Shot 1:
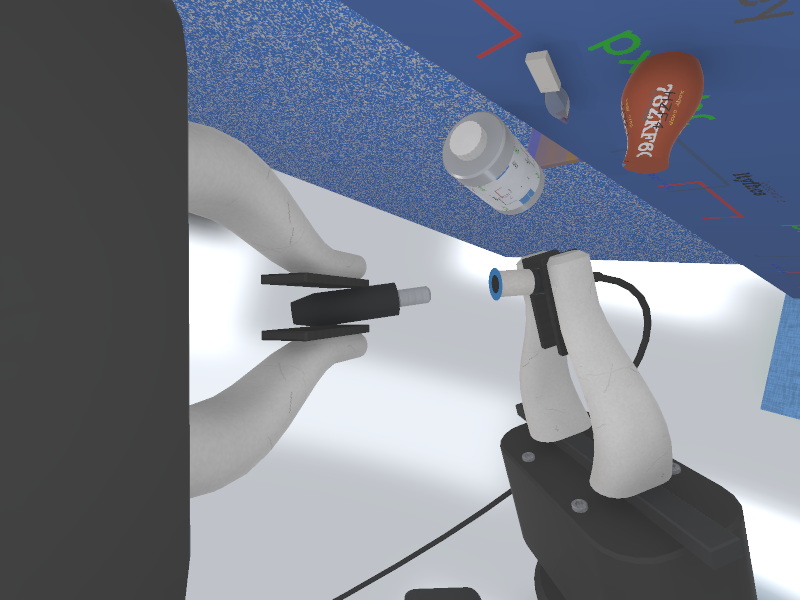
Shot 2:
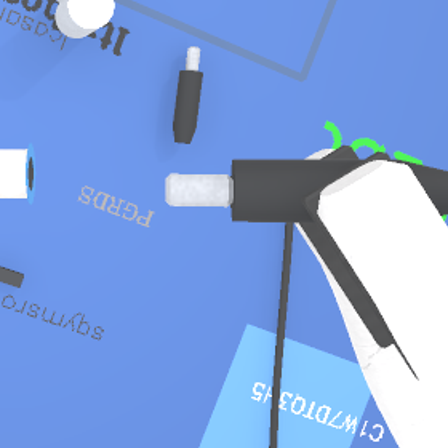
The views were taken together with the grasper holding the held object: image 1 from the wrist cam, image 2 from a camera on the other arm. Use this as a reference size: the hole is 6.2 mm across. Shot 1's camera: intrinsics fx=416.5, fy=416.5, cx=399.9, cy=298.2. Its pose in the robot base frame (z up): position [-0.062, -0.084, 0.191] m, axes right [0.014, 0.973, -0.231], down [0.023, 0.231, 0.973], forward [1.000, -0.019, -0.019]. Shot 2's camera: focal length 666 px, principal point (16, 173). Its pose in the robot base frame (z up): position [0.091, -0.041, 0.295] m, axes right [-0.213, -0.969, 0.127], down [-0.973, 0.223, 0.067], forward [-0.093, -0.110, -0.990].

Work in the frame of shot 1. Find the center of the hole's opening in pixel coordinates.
(495, 284)

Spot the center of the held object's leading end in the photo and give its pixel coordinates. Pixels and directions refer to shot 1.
(429, 294)

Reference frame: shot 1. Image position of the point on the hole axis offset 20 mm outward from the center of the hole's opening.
(438, 288)

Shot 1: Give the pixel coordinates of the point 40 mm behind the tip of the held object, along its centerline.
(302, 311)

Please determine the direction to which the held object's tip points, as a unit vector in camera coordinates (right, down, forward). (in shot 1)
[0.97, -0.14, 0.18]

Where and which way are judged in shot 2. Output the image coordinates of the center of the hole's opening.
(30, 173)

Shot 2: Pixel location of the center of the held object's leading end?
(165, 189)

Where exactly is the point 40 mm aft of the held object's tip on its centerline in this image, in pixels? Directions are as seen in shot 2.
(425, 192)

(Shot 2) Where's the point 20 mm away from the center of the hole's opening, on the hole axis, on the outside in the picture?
(143, 173)

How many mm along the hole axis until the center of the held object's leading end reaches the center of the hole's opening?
24 mm

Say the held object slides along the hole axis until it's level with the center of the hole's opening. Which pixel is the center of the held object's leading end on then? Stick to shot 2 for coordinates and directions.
(29, 189)

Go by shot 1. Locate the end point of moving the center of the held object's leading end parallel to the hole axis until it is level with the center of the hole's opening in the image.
(498, 289)

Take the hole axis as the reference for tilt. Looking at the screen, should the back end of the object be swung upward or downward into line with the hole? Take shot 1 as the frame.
upward

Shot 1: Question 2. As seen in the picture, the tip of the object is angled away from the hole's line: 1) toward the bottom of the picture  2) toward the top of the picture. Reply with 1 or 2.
2

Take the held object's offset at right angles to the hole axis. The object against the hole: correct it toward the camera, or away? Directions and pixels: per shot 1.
away

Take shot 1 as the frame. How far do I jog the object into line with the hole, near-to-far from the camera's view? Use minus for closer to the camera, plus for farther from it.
+3 mm

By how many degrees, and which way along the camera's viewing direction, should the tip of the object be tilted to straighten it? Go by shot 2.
4° toward the camera

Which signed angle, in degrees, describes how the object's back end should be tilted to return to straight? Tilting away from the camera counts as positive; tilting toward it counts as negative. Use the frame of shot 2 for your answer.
+4°
